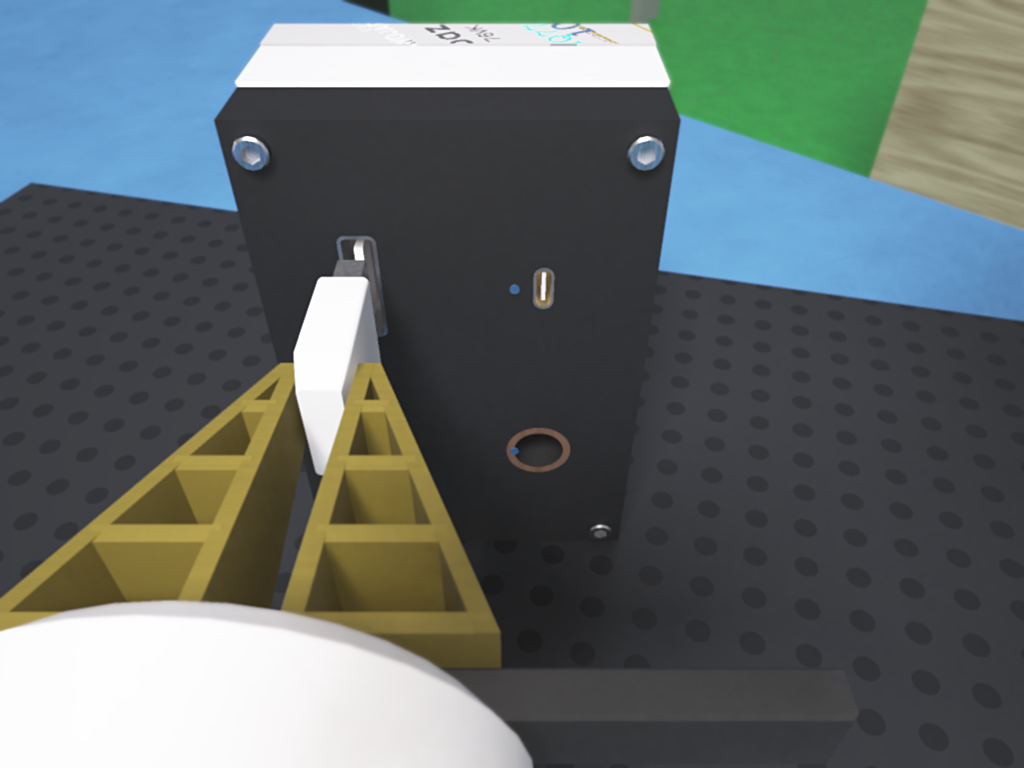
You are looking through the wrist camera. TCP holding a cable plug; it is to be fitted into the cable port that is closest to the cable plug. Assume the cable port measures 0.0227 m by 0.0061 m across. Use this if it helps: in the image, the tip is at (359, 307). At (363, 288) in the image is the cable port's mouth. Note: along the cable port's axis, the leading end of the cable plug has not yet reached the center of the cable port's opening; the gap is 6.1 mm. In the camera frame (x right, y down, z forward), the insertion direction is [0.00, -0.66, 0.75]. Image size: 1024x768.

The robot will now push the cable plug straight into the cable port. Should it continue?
Yes. It's lined up and straight, so push it straight in.
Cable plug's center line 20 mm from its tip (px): (342, 374)
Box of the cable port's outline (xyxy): [339, 239, 384, 333]
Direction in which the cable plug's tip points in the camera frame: [0.00, -0.66, 0.75]
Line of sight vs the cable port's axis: 36.1 degrees
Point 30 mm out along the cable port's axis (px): (338, 388)
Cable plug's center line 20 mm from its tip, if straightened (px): (342, 374)
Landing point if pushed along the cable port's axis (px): (363, 289)
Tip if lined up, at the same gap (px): (358, 306)
